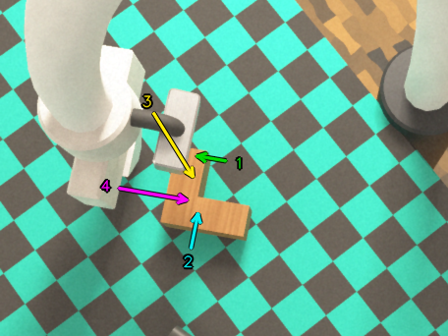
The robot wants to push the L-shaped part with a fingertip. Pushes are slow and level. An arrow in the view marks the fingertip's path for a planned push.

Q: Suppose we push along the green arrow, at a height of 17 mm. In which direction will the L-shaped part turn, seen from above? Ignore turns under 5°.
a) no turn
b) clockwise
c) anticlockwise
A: c
